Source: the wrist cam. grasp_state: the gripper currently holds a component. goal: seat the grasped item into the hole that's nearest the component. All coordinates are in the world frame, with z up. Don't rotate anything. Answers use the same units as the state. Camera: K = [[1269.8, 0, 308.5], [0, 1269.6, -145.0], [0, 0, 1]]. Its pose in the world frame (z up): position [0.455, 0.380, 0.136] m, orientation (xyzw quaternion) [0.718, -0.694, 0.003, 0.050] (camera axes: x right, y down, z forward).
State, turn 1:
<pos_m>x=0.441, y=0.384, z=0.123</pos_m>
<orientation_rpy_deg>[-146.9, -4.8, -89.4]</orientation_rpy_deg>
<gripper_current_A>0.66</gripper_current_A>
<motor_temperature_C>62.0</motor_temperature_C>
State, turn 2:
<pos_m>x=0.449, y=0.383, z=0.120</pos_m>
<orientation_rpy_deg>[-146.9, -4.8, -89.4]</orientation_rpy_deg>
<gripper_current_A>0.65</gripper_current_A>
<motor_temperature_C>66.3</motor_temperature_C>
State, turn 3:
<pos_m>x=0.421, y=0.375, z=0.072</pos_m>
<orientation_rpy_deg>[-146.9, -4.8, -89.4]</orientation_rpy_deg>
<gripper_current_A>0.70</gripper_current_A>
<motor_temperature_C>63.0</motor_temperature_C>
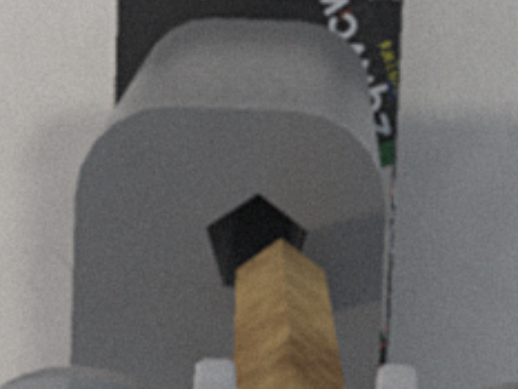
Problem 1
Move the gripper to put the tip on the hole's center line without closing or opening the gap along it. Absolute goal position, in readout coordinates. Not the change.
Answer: x=0.424, y=0.377, z=0.072
